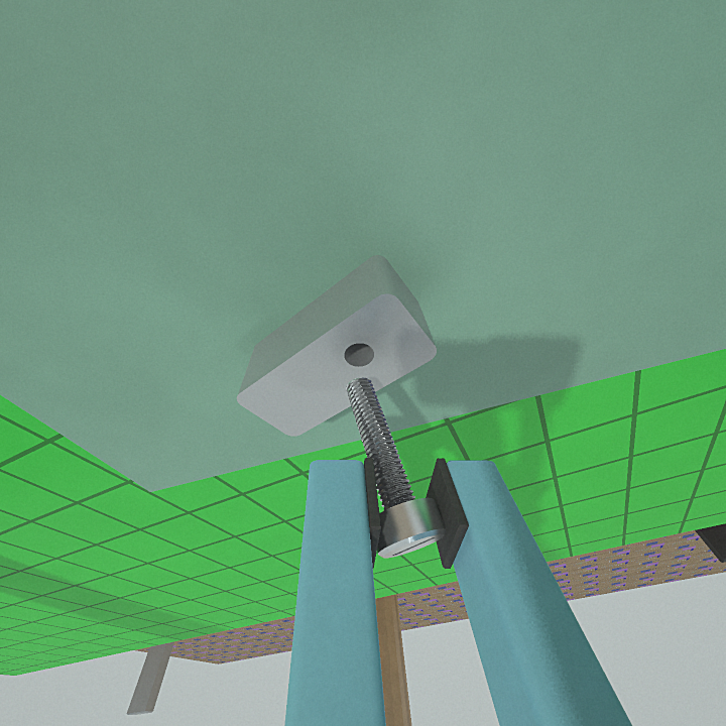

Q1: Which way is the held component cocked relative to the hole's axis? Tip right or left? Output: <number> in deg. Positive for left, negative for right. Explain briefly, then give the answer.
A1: Tip at [358, 385]
30 mm back along its center line: [393, 486]
If it were straight, that would be at [364, 479]
The difference has a component of 28.9 px right
At about 4.43 px/mm, that's 28.9 / 4.43 = 6.5 mm
Its tail end leans asin(6.5 / 30) = 13° that way, so its tip points left
Answer: +13
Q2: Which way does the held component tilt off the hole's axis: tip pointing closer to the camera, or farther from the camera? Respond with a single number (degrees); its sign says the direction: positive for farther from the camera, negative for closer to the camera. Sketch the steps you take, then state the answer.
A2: If it were straight, the held component would be seen about 44° from end-on
It's seen about 56° from end-on
Its tail end leans 56 - 44 = 12° farther from the camera, so its tip points closer to the camera
Answer: -12
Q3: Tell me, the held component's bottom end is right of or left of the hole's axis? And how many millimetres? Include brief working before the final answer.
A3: Tip at [358, 385], hole at [359, 355]
Gap along the axis ≈ 7.8 mm
Pushed straight in, it lands at [357, 367]
Its miss has a component of 2.5 px left
Scale that way ≈ 3.28 px/mm
Offset = 2.5 / 3.28 = 0.8 mm
Answer: 0.8 mm left
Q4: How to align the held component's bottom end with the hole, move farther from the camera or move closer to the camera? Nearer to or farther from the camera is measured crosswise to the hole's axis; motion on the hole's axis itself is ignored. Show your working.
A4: Tip at [358, 385], hole at [359, 355]
Gap along the axis ≈ 7.8 mm
Pushed straight in, it lands at [357, 367]
Its miss has a component of 12.2 px farther from the camera
Scale that way ≈ 2.54 px/mm
Offset = 12.2 / 2.54 = 4.8 mm
Answer: Closer
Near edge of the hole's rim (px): [358, 343]
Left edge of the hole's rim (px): [344, 356]
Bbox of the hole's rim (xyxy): [344, 343, 374, 366]
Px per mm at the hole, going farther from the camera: 2.6
